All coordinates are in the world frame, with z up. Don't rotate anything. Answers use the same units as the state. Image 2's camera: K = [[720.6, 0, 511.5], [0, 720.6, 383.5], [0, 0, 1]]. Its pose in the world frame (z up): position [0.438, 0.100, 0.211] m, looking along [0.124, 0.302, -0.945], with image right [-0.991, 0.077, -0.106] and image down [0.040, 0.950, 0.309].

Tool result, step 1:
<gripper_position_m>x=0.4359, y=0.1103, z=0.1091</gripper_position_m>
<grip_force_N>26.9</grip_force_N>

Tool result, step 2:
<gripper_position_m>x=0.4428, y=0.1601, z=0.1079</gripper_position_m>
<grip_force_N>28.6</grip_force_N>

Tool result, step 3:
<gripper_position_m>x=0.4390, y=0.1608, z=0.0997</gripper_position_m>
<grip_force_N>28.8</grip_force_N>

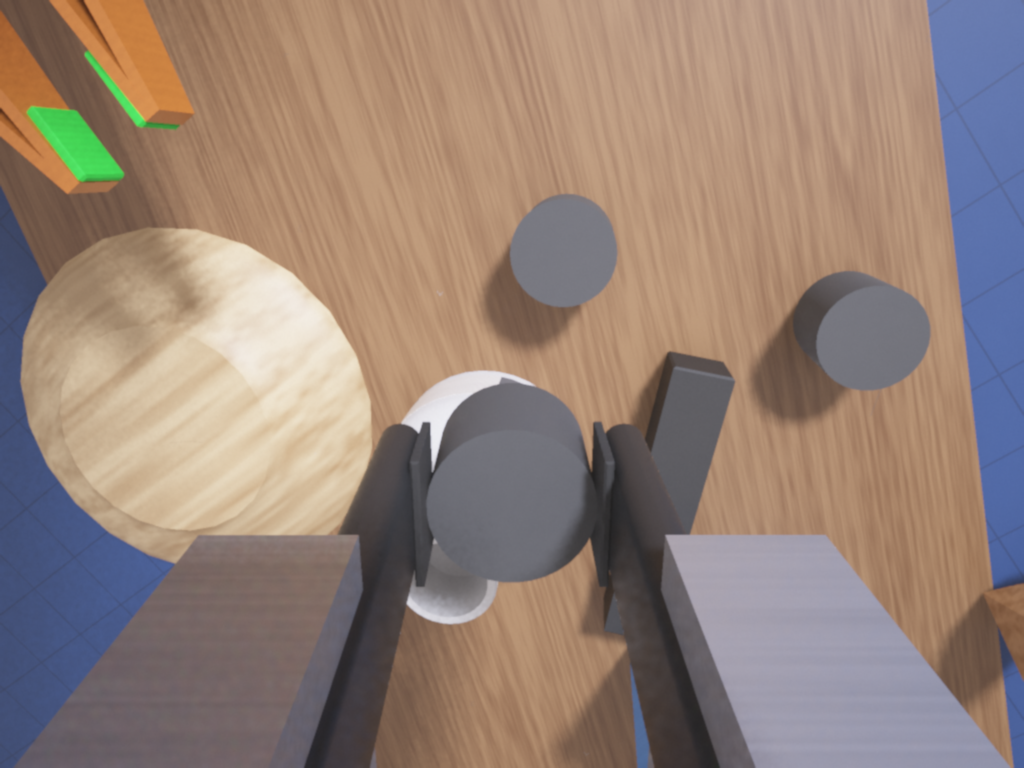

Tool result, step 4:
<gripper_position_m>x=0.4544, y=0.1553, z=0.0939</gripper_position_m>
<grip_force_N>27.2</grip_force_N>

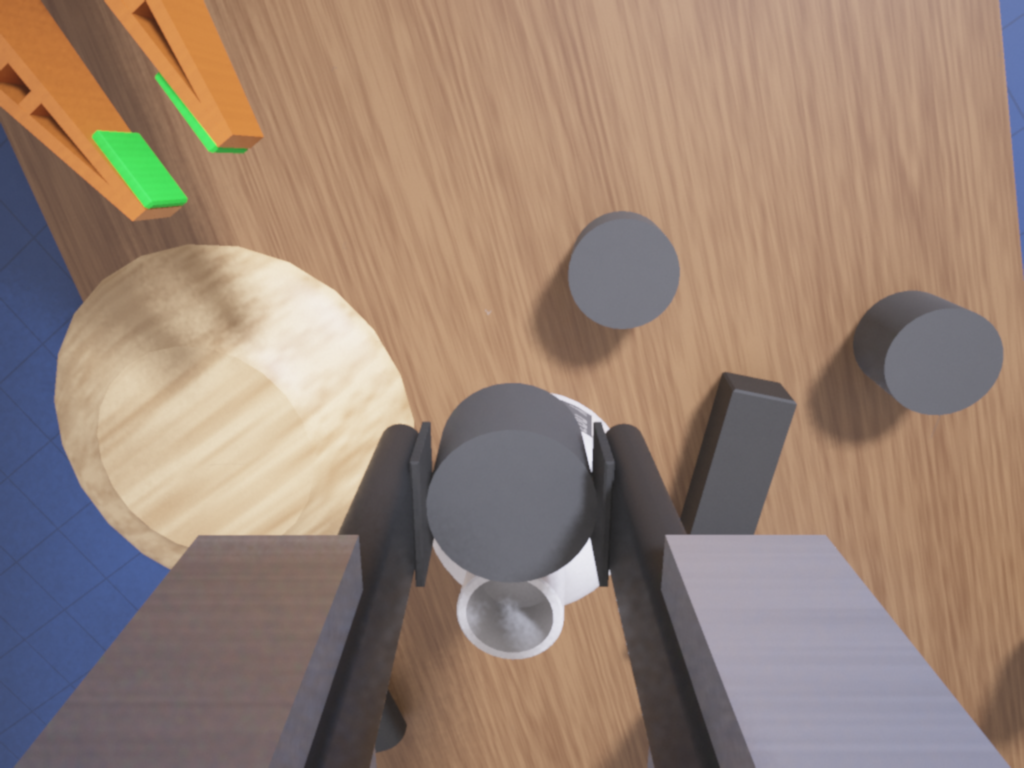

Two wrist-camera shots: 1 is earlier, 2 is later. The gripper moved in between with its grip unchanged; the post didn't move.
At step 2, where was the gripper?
x=0.4428, y=0.1601, z=0.1079
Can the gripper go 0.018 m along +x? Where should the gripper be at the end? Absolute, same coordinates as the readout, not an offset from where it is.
x=0.4724, y=0.1553, z=0.0939
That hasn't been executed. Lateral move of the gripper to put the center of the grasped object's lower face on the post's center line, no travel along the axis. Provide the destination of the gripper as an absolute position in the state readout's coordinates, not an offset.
x=0.4592, y=0.1994, z=0.0939
